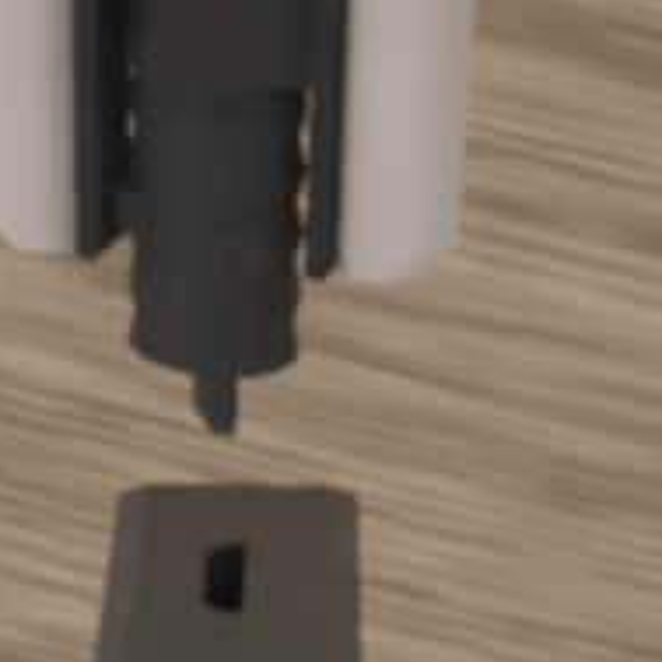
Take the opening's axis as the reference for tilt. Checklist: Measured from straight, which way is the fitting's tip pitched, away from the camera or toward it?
The tip is pitched 11° toward the camera.

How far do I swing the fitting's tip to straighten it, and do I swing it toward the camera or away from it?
11°, away from the camera

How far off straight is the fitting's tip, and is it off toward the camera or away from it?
11°, toward the camera

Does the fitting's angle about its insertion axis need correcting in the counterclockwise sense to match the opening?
No.

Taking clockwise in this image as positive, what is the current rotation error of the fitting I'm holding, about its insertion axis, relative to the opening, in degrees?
-16°

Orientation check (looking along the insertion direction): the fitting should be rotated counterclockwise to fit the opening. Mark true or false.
False

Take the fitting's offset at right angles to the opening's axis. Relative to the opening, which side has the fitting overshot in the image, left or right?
Left

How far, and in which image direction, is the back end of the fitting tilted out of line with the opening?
2° to the right
